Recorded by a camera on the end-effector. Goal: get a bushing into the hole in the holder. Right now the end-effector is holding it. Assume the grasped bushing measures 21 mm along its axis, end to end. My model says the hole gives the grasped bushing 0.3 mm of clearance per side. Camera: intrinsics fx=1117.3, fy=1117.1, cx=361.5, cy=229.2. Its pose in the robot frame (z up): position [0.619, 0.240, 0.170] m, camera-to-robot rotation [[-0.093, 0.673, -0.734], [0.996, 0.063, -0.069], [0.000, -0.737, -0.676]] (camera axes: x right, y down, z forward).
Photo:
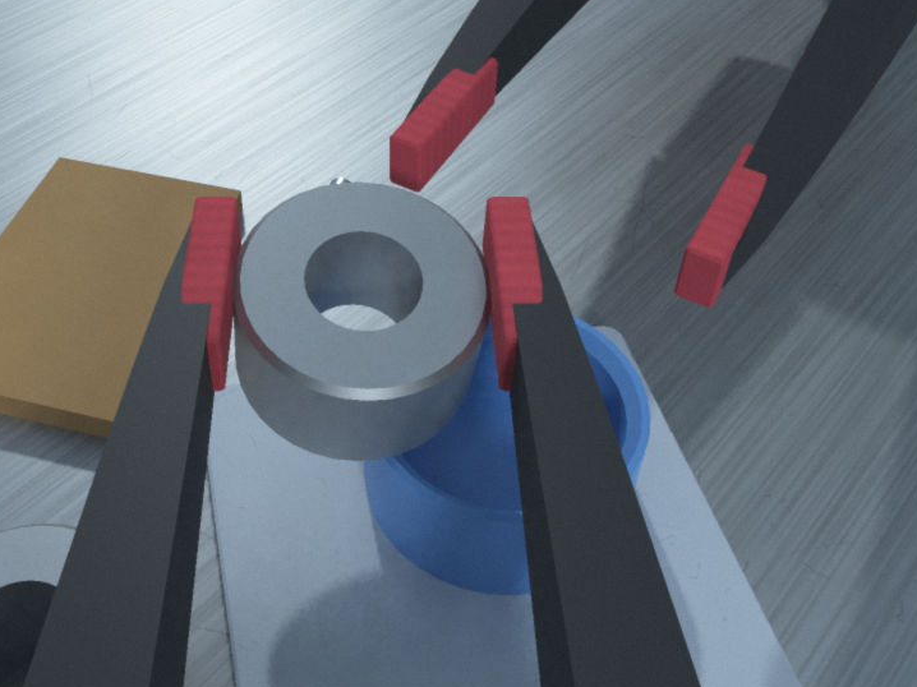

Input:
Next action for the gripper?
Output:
Tilt the bushing's upper end 5° to the left and 11° further from the camera, pivoting on its bottom. Shift the bushing 24.8 mm to the right and 3.3 mm nearer to the camera. Then guide it straight in.
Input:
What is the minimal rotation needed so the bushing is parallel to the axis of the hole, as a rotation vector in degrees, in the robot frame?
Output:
[5, -11, 0]
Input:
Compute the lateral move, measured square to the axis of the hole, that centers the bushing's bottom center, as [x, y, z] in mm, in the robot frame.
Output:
[3.3, 24.8, 0.0]
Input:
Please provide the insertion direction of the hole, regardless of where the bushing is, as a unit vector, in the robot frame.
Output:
[0.00, 0.00, -1.00]
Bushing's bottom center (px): [354, 350]
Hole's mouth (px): [506, 400]
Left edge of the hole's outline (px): [386, 391]
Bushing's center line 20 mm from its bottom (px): [363, 281]
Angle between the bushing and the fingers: 79°
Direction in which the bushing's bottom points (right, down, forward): [-0.07, 0.59, 0.80]
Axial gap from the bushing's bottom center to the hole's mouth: 5.5 mm
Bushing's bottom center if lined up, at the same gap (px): [509, 377]
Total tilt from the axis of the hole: 12°
